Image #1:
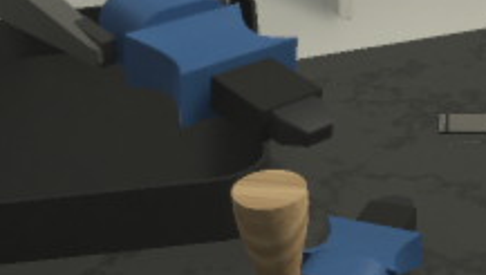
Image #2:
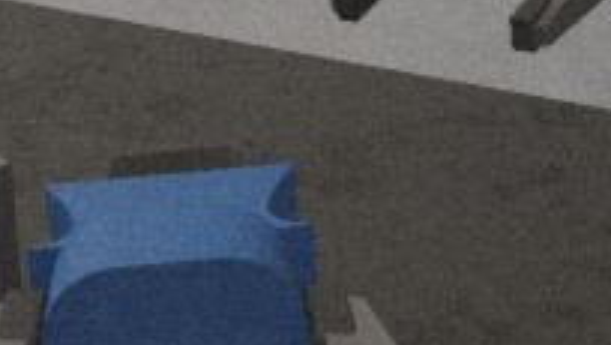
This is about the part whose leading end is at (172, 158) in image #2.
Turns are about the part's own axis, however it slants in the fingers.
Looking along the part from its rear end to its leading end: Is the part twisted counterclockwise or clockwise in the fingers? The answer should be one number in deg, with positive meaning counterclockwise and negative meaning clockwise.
4
